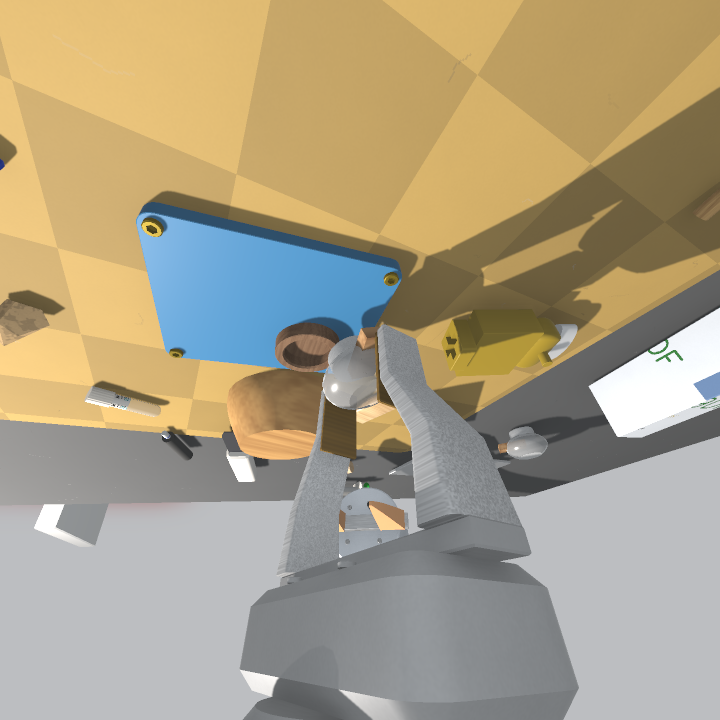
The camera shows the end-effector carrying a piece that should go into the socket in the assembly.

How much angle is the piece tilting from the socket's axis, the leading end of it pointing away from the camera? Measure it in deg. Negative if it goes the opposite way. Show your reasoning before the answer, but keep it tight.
Leading end at (349, 352)
20 mm back along its center line: (365, 381)
If it were straight, that would be at (352, 385)
The difference has a component of 1.8 px closer to the camera
At about 1.05 px/mm, that's 1.8 / 1.05 = 1.7 mm
Its rear end leans asin(1.7 / 20) = 5° that way, so its leading end points farther from the camera
Answer: 5
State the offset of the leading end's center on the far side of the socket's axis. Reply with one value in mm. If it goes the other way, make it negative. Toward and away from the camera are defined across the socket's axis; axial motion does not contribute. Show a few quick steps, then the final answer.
Leading end at (349, 352), socket at (308, 355)
Gap along the axis ≈ 5.1 mm
Pushed straight in, it lands at (349, 344)
Its miss has a component of 8.9 px closer to the camera
Scale that way ≈ 1.11 px/mm
Offset = 8.9 / 1.11 = 8.0 mm
Answer: -8.0
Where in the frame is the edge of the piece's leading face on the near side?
(349, 336)
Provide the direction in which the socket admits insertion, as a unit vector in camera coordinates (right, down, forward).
[-0.09, -0.82, 0.56]
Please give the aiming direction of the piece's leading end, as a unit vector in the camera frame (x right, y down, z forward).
[-0.40, -0.72, 0.57]
